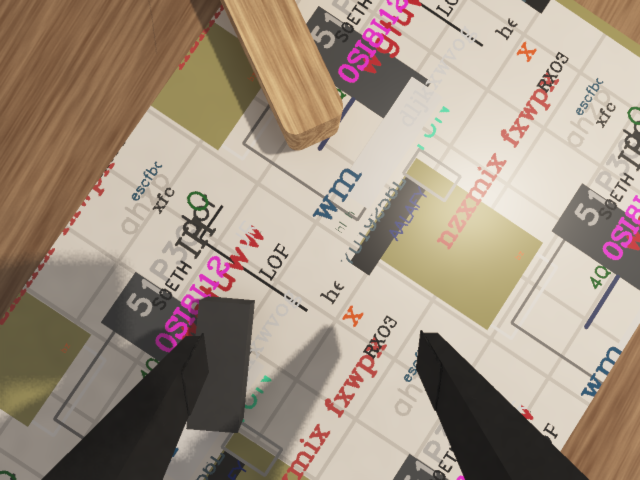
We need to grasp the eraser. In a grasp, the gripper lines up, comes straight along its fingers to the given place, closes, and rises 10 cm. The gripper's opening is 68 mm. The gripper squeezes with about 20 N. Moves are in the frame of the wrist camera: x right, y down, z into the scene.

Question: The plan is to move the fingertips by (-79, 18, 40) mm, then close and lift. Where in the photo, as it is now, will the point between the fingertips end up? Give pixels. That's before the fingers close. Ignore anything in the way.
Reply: (139, 360)

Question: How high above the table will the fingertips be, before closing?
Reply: 5 mm

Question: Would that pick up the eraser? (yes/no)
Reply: no

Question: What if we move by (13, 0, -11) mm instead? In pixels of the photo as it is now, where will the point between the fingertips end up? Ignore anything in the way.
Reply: (356, 364)

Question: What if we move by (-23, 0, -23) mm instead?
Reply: (218, 382)

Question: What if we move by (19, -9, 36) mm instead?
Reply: (358, 302)
